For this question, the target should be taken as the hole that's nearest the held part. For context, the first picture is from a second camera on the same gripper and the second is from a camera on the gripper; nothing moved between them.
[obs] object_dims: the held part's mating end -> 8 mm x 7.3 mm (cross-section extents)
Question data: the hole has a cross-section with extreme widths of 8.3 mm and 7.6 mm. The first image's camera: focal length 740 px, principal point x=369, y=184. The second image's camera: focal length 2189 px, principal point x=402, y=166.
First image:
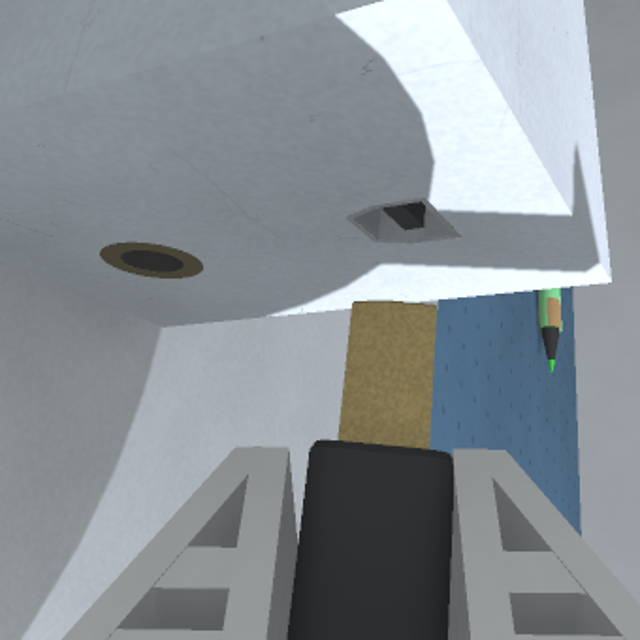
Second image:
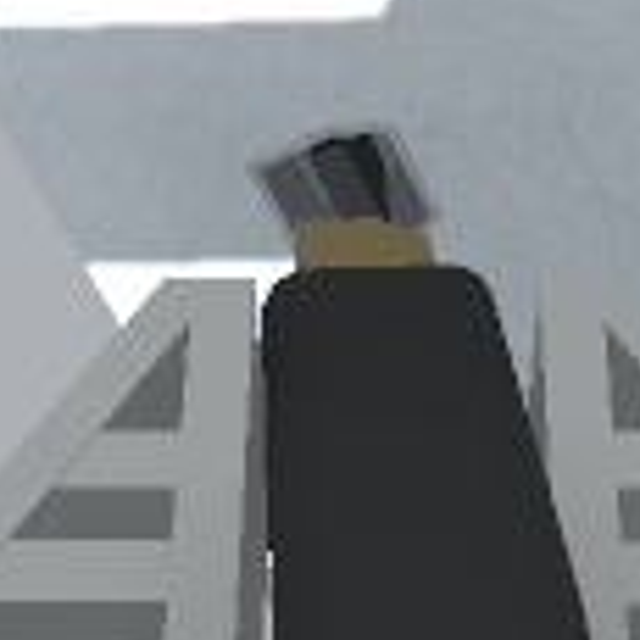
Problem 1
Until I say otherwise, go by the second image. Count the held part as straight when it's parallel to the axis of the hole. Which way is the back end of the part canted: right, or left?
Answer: It's canted right.
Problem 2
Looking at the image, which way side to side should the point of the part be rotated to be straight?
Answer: Right
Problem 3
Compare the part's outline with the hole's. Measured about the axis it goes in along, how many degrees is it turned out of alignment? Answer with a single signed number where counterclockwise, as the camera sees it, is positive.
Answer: -26 degrees
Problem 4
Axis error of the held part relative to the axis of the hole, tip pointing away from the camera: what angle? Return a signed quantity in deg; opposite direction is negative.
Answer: 1
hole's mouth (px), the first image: x=401, y=224
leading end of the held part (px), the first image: x=393, y=312
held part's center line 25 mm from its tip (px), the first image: x=367, y=633
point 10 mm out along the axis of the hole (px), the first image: x=398, y=325
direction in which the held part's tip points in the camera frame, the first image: [0.09, -0.90, 0.43]
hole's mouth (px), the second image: x=350, y=201
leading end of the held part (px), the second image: x=362, y=284
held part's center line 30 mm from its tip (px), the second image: x=408, y=576
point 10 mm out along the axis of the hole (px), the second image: x=353, y=274
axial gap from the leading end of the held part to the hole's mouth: 9.2 mm
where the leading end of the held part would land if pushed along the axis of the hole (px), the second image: x=358, y=217
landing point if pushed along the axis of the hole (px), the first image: x=396, y=219
